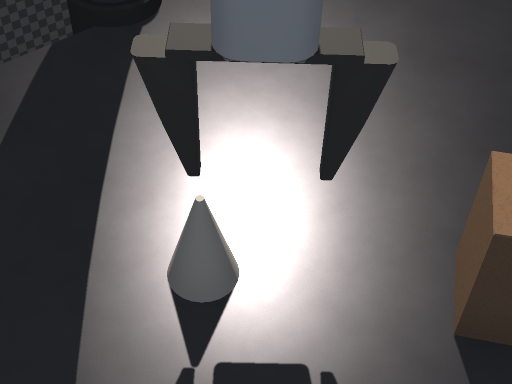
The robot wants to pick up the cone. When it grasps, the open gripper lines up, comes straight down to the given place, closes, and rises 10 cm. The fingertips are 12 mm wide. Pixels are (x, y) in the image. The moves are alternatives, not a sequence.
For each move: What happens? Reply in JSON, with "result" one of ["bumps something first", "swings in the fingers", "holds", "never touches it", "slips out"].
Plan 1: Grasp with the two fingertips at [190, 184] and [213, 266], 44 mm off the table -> {"result": "holds"}
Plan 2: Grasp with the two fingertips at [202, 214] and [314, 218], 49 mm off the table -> {"result": "bumps something first"}
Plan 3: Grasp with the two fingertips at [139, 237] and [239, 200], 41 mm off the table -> {"result": "slips out"}
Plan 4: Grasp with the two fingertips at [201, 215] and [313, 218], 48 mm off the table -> {"result": "bumps something first"}
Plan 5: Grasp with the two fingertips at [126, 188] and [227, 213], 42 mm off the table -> {"result": "never touches it"}
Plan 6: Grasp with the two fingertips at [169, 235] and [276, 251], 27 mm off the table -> {"result": "holds"}
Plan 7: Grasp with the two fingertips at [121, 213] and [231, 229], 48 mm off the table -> {"result": "holds"}
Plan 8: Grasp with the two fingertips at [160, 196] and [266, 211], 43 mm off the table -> {"result": "never touches it"}
